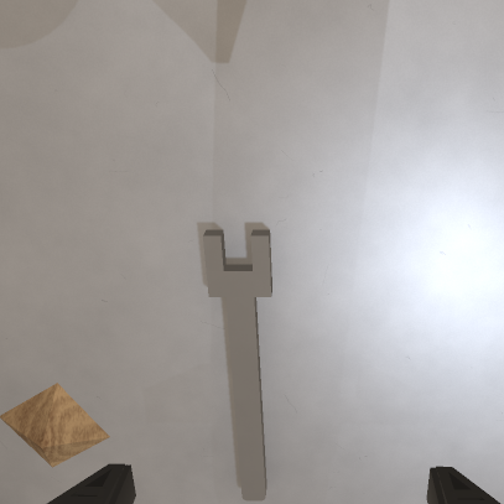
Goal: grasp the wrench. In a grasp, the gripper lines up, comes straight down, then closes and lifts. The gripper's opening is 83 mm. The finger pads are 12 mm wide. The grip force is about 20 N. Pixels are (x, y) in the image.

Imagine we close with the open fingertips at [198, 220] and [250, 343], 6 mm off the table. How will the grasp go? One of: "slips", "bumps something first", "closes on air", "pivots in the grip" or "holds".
bumps something first
